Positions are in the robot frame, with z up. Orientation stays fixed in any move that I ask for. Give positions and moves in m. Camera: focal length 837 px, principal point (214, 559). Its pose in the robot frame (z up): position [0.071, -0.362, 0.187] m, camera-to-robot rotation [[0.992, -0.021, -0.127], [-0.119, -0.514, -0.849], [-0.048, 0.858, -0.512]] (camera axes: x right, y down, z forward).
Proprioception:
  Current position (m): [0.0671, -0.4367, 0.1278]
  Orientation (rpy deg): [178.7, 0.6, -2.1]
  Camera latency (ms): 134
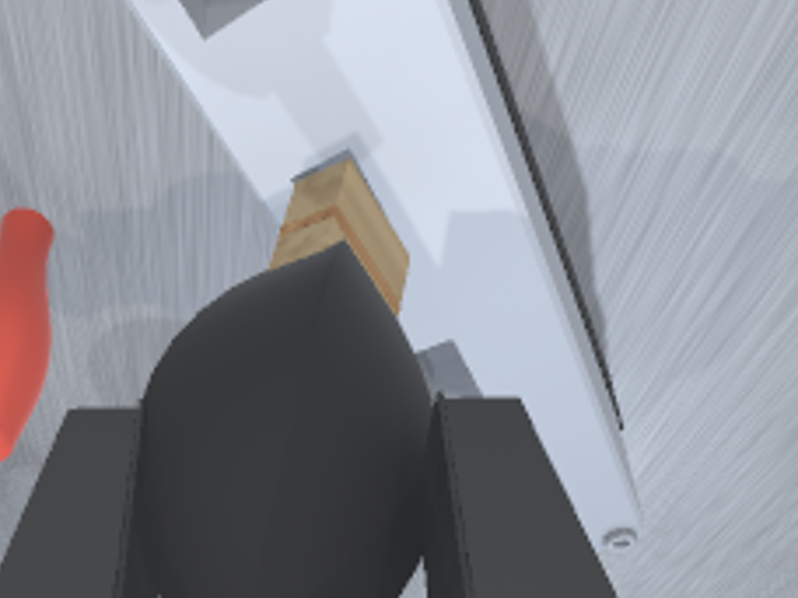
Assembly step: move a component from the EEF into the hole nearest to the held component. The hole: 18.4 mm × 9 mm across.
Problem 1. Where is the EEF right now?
[0.0671, -0.4367, 0.1278]
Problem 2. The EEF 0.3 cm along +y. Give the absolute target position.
[0.0671, -0.4337, 0.1278]
